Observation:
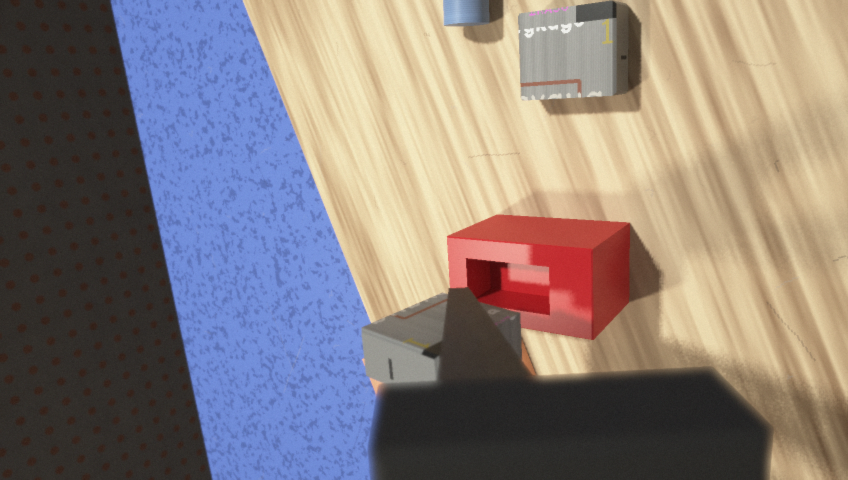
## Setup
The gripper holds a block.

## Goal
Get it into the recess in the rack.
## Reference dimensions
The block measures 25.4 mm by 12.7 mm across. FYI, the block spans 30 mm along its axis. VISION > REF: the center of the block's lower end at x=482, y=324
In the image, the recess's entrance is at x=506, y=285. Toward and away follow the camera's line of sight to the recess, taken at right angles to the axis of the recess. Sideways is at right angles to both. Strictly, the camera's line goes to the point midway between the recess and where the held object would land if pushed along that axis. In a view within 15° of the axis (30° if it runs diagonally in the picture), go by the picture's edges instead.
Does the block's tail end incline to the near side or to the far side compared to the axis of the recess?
Far side
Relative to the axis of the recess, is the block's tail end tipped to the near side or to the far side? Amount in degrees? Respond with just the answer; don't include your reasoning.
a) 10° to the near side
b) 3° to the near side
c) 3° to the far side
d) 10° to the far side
d
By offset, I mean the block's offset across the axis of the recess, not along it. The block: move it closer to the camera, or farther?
Farther
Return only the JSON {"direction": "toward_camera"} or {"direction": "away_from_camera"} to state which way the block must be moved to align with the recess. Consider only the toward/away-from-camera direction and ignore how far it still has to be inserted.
{"direction": "away_from_camera"}
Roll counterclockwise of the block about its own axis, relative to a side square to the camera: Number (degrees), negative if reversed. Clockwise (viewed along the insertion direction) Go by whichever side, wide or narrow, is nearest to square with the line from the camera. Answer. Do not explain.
-33
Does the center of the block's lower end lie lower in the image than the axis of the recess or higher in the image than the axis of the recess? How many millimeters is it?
Lower, 5.1 mm
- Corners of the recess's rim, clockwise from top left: x=465, y=257, x=548, y=267, x=550, y=315, x=468, y=302
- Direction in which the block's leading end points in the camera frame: [0.70, -0.24, 0.67]
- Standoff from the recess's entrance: 28.2 mm
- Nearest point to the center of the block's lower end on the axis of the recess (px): x=457, y=317
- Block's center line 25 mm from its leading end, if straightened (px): x=428, y=362
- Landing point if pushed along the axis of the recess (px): x=529, y=291
